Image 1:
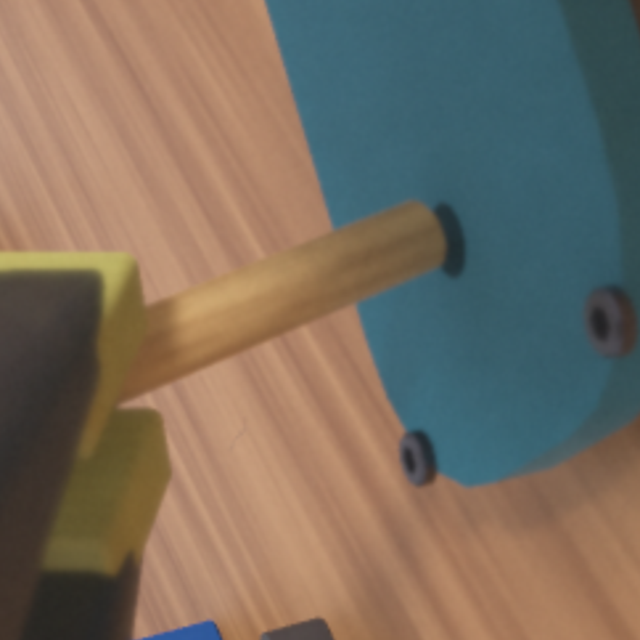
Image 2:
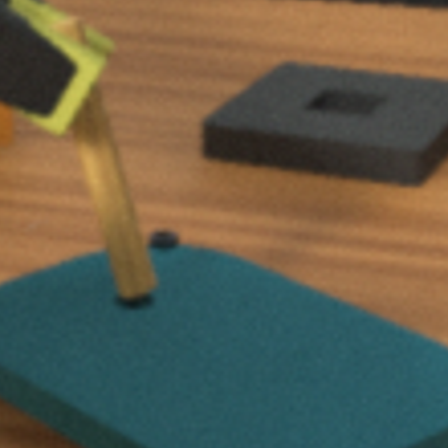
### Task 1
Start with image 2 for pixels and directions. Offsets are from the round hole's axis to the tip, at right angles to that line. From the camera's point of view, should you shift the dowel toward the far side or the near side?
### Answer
The far side

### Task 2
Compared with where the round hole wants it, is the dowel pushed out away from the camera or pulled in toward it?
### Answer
Pulled in

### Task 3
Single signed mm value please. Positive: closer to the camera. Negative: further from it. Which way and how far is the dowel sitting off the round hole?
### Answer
0.7

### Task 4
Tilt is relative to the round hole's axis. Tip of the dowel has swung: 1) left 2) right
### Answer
2

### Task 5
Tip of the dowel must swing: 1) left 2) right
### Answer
1

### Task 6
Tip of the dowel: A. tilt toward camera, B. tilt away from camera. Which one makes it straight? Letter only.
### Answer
B

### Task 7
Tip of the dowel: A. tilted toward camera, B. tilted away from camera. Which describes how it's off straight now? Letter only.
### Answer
A
